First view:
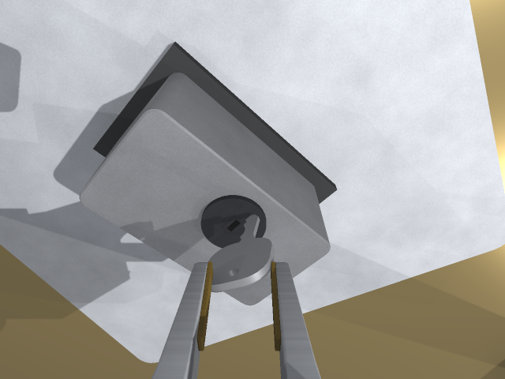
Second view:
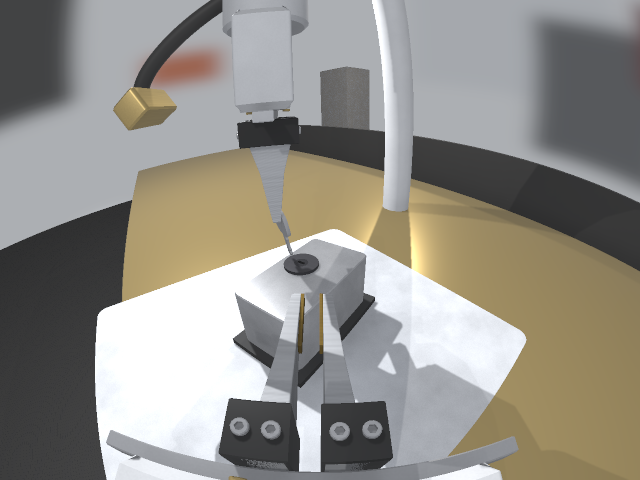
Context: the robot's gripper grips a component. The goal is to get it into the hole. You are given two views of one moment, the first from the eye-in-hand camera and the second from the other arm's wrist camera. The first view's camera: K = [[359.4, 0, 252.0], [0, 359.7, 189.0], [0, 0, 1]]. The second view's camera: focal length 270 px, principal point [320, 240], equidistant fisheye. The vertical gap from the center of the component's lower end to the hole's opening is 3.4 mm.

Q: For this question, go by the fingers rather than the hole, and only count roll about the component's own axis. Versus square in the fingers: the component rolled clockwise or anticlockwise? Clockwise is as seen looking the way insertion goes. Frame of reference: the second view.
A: Anticlockwise
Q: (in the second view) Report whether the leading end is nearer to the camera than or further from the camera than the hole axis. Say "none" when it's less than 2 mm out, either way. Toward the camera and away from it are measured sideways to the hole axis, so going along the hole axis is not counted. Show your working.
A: The second view: leading end at [291, 254], hole at [301, 262]
The first view: leading end at [253, 216], hole at [233, 225]
Let g be the gap along the axis, d the offset away from the second view's camera, and s the offset to the right in the second view
s ≈ -7.8 mm
In the second view it looks 7.6 mm out along the axis: 0.85 g + 0.53 d + 0.01 s = 7.6
In the first view it looks 8.5 mm across the axis (right is positive): 1.0 d + 0.07 s = 8.5
Solving: g = 3.4 mm, d = 9.0 mm
Answer: Further
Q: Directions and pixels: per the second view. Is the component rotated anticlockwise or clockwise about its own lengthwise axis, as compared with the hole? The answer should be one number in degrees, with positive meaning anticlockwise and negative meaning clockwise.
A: -25
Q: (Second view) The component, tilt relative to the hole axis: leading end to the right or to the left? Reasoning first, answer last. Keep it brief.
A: Leading end at [291, 254]
30 mm back along its center line: [282, 226]
If it were straight, that would be at [288, 223]
The difference has a component of 6.2 px to the left
At about 1.21 px/mm, that's 6.2 / 1.21 = 5.1 mm
Its rear end leans asin(5.1 / 30) = 10° that way, so its leading end points to the right
Answer: Right
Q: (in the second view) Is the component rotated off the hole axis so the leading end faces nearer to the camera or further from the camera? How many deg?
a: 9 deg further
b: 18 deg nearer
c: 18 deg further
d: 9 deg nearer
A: a
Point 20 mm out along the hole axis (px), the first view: [231, 255]
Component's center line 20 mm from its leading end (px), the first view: [246, 240]
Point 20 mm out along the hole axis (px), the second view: [299, 242]
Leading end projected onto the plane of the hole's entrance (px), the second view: [291, 257]
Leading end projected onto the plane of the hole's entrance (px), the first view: [253, 212]
